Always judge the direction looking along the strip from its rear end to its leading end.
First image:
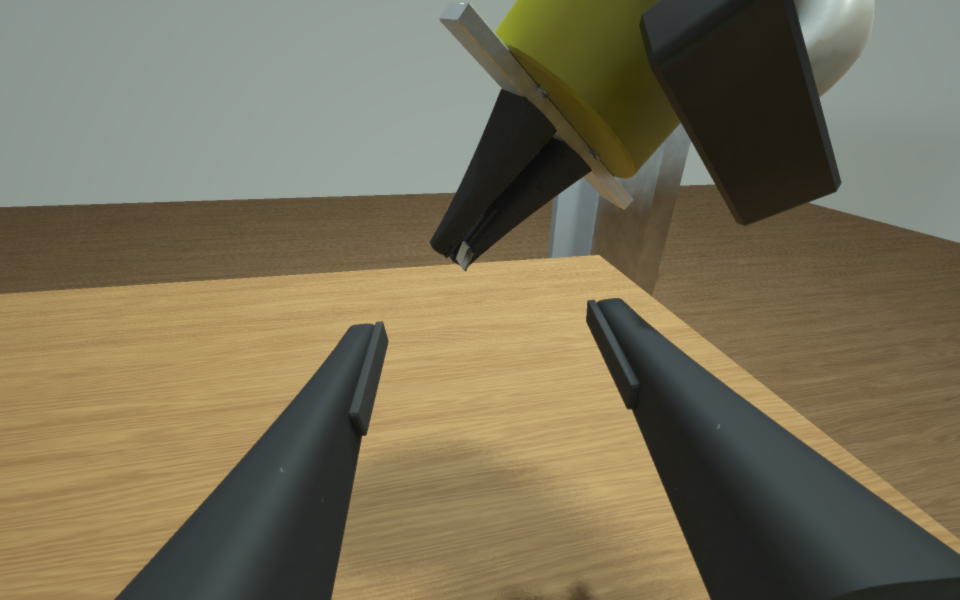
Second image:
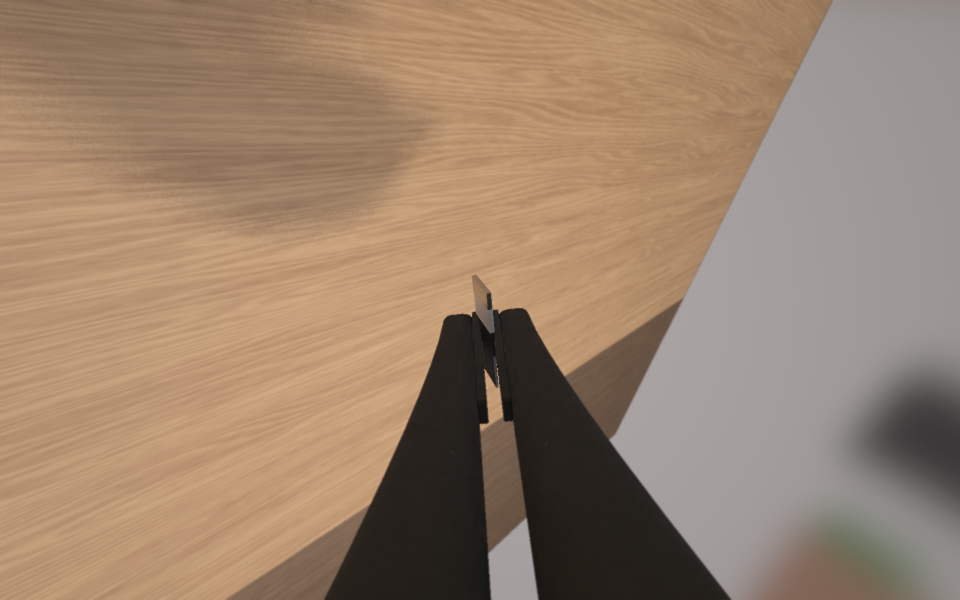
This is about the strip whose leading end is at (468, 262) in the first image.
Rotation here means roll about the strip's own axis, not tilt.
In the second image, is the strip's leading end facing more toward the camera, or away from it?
Toward
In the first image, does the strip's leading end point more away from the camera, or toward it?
Toward
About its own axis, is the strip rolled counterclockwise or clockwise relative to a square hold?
Clockwise
